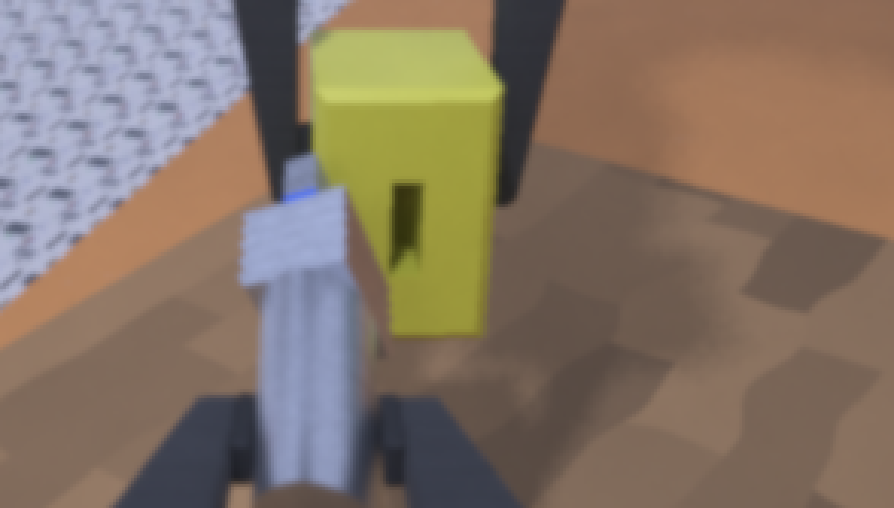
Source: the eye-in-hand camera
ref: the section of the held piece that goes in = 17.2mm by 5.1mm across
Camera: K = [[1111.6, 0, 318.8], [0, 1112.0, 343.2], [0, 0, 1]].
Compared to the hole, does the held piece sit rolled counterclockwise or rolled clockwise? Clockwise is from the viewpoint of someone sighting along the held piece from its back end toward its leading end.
Counterclockwise

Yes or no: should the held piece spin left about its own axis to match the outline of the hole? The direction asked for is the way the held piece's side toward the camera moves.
No

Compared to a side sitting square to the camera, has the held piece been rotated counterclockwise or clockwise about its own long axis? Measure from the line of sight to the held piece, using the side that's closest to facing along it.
Counterclockwise

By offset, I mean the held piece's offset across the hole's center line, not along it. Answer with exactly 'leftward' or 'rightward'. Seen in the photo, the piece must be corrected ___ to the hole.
rightward

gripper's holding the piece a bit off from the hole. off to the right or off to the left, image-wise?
to the left

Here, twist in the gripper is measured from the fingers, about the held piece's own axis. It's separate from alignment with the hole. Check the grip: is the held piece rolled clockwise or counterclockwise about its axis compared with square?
Counterclockwise

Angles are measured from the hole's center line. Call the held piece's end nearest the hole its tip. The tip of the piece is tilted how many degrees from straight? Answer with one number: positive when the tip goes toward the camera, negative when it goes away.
+18°

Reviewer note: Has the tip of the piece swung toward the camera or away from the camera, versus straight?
The tip has swung 18° toward the camera.

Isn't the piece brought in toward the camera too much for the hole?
Yes

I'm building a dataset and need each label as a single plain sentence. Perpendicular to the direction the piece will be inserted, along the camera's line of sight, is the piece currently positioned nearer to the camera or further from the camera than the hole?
It is positioned nearer to the camera.

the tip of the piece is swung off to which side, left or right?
right

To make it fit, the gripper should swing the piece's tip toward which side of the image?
Left

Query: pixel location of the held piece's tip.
(319, 195)

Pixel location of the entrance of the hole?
(406, 230)

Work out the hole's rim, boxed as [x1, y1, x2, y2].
[389, 182, 423, 276]

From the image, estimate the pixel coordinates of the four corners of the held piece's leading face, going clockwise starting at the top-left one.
(287, 161), (316, 153), (350, 228), (322, 235)

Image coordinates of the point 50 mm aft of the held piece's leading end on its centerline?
(318, 434)

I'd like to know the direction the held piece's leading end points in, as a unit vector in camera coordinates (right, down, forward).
[0.00, -0.72, 0.69]

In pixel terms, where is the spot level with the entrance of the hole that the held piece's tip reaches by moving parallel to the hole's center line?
(318, 177)

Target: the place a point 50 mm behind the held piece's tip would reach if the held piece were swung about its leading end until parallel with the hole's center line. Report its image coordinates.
(329, 334)
